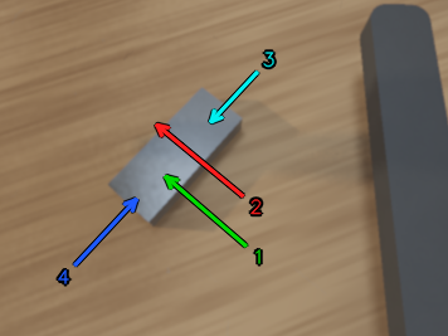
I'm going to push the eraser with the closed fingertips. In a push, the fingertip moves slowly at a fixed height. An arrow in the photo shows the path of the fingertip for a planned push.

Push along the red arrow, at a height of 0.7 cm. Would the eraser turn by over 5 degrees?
Yes
